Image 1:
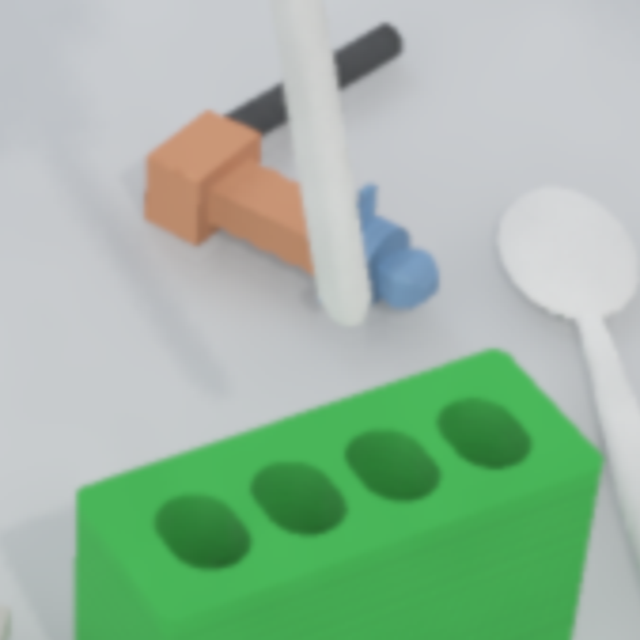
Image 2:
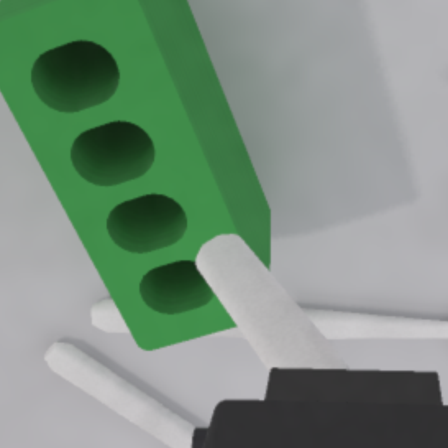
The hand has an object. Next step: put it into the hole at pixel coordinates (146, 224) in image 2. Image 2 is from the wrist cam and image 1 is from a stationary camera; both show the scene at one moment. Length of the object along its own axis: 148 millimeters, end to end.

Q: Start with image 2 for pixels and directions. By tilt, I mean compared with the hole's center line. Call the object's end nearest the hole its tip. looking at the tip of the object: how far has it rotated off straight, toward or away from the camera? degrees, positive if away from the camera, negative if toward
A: +13°

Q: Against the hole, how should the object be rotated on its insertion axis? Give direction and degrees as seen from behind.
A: Clockwise 5°

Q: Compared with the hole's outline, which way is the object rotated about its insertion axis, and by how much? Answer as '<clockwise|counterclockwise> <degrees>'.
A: counterclockwise 5

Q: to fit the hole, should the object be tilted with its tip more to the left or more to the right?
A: right

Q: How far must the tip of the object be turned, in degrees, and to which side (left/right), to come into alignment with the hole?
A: 18 degrees, right

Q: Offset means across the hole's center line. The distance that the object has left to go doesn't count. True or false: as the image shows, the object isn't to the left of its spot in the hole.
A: True

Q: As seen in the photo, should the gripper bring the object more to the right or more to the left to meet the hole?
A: It should bring it more to the left.

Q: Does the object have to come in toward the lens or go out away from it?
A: out

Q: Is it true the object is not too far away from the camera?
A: Yes
